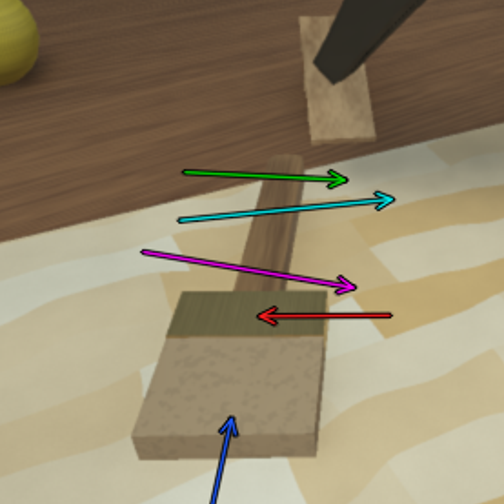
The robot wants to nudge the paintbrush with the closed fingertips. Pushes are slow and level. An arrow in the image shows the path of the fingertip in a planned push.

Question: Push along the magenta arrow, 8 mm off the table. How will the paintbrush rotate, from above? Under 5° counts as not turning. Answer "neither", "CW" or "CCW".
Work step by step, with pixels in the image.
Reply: The push goes from (143, 251) to (353, 287).
In the image, it goes mostly right.
The center of mass is at (257, 305).
The push's line passes above the center of mass.
Pushing right, above the center of mass, turns it clockwise.
Answer: CW
